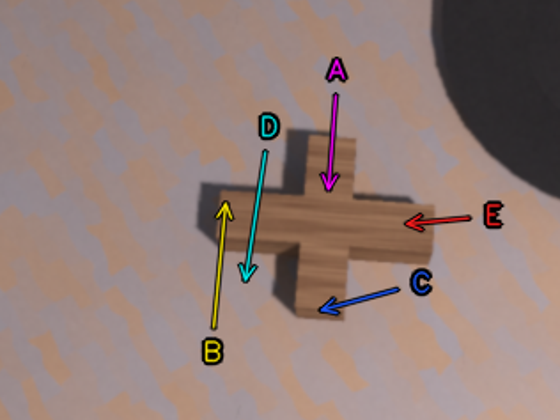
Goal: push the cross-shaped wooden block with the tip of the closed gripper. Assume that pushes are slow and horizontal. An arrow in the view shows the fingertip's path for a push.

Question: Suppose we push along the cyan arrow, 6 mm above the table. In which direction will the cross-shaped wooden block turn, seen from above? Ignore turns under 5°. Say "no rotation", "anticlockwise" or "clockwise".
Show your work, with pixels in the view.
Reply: The push goes from [265, 151] to [245, 279].
In the view, it goes mostly down.
The center of mass is at [326, 228]. Projected to the push's height, it's at [326, 233].
The push's line passes left of the center of mass.
Pushing down, left of the center of mass, turns it counterclockwise.
Answer: anticlockwise
